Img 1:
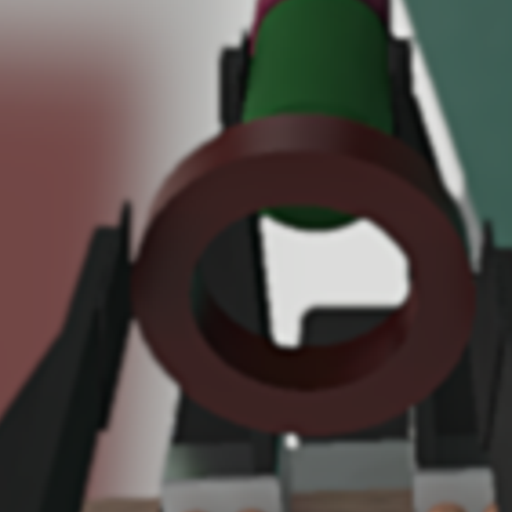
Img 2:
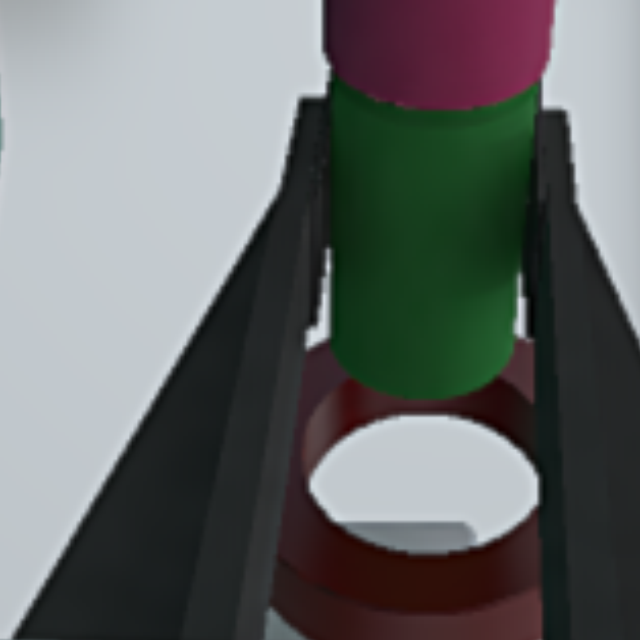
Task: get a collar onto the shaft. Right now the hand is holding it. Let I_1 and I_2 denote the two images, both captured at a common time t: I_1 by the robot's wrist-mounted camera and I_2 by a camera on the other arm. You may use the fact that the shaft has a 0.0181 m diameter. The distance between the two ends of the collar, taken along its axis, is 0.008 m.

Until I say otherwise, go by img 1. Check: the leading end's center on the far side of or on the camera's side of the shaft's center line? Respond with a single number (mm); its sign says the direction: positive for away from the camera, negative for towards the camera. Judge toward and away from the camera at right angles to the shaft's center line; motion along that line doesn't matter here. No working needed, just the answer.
+6.1

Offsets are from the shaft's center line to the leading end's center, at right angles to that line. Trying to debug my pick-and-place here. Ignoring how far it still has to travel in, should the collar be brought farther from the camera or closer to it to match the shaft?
Closer

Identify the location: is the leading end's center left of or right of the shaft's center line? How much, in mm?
0.4 mm left

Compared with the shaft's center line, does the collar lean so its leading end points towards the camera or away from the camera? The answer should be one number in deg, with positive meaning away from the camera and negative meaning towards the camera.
+2

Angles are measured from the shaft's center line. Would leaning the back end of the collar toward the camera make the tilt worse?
Yes
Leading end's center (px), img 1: x=306, y=258
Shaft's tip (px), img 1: x=314, y=178
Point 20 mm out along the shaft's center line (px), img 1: x=308, y=283
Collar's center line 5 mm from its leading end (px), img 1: x=303, y=283
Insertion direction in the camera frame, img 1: [0.03, -0.50, 0.87]
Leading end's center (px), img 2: x=427, y=448
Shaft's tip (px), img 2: x=421, y=348
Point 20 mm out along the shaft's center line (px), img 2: x=413, y=494
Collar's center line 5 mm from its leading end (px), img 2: x=426, y=483
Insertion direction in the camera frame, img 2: [0.06, -0.88, -0.47]
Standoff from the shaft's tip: 7.1 mm
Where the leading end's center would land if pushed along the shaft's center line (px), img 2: x=430, y=393
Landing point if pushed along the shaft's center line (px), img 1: x=308, y=222

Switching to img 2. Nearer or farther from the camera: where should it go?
farther

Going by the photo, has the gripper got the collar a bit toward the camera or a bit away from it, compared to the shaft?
A bit toward the camera, 6.0 mm.
